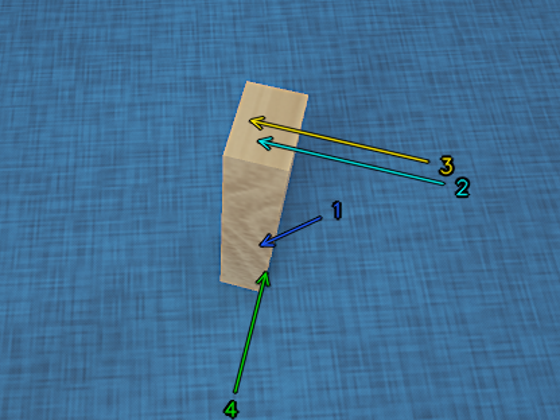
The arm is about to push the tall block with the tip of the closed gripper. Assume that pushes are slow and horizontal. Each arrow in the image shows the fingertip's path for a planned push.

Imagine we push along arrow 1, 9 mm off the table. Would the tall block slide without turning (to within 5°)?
No.
